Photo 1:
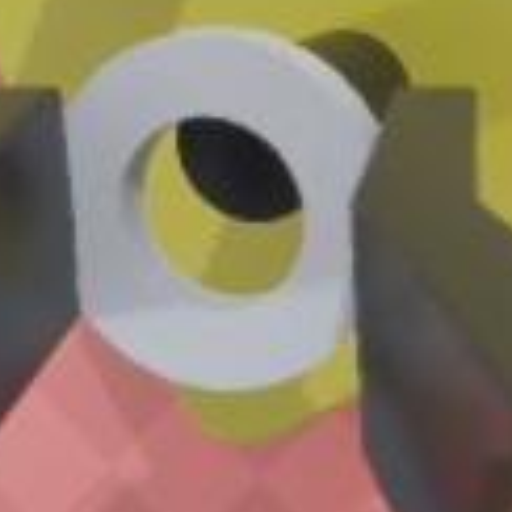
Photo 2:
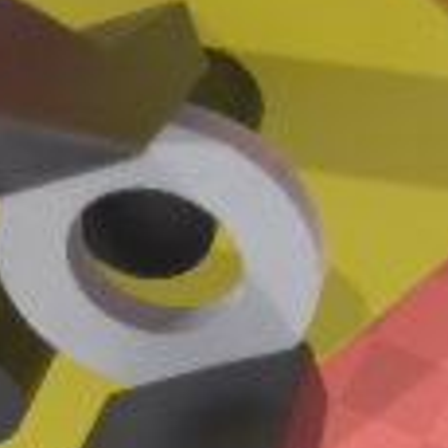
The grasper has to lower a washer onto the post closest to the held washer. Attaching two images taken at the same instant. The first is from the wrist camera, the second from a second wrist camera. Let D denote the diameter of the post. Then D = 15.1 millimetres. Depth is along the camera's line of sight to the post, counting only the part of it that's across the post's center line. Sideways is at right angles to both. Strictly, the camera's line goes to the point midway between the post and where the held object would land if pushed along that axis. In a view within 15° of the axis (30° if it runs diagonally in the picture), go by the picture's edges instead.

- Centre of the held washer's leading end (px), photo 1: (233, 202)
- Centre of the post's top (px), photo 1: (251, 143)
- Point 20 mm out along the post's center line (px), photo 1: (145, 192)
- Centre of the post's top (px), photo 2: (142, 220)
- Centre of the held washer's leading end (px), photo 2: (167, 236)
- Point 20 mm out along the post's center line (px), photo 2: (79, 346)
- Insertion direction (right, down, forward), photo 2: [0.07, -0.51, 0.86]
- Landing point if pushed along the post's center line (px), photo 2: (180, 208)
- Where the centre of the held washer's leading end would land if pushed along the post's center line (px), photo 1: (255, 190)
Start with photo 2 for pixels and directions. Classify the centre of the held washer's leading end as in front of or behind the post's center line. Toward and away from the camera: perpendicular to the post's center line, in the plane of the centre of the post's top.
In front
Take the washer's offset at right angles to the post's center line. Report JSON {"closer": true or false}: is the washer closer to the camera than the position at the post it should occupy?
{"closer": true}
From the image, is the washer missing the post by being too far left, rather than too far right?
No
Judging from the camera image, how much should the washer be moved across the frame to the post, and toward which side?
3.0 mm toward the left
